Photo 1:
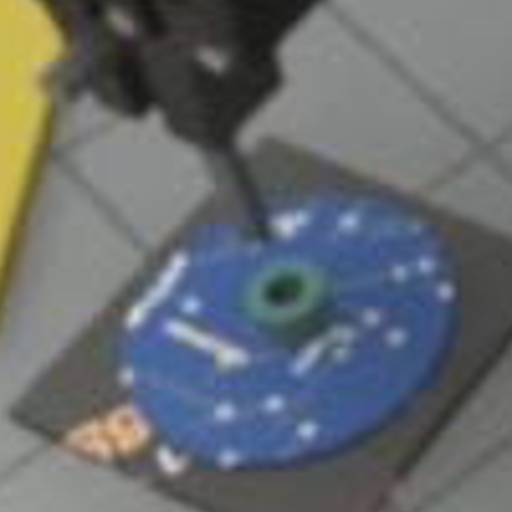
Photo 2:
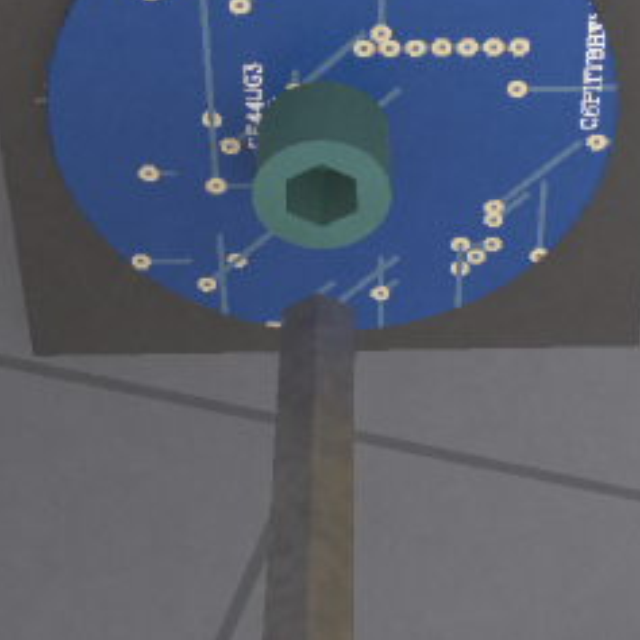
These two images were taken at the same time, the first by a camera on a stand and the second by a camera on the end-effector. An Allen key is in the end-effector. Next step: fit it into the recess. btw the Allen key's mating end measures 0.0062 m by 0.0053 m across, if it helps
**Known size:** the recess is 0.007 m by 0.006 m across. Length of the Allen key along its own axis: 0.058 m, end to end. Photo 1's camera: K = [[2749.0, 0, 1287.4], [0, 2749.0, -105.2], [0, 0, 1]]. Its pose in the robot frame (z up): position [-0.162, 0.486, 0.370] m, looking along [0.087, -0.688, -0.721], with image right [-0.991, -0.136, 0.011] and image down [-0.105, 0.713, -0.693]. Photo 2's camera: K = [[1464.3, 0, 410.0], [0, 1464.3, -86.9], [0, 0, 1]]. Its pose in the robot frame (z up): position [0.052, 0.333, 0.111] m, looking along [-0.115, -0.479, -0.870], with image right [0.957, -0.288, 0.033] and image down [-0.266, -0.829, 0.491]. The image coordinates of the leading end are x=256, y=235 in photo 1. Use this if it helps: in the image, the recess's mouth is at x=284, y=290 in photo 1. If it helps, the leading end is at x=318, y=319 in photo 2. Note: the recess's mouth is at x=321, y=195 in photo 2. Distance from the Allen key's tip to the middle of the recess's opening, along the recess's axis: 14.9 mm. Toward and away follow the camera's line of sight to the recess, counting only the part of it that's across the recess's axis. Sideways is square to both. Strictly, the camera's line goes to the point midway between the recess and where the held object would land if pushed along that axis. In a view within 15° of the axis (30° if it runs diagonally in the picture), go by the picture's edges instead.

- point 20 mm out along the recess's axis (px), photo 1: x=251, y=212
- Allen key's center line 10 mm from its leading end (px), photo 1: x=239, y=195
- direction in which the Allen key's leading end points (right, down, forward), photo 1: [-0.01, 0.69, 0.72]
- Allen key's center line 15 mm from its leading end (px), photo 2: x=313, y=482
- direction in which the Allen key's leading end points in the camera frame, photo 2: [-0.03, -0.49, 0.87]
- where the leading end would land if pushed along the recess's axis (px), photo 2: x=322, y=190
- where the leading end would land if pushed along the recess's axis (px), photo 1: x=281, y=292
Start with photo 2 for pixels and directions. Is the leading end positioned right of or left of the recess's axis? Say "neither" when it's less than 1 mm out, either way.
neither
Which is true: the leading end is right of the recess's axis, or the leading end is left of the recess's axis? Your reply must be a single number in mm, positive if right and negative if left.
0.1
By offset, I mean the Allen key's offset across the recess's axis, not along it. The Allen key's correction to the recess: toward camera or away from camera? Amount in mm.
Away from camera, 0.6 mm.
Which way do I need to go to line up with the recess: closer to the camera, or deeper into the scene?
Deeper into the scene.
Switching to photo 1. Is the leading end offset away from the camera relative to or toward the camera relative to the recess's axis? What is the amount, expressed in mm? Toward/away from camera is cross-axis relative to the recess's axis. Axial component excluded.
0.3 mm toward
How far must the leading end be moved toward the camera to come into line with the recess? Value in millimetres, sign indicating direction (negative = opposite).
-0.3
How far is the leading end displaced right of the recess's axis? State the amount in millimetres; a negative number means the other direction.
-0.6
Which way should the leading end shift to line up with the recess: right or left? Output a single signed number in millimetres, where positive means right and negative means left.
0.6
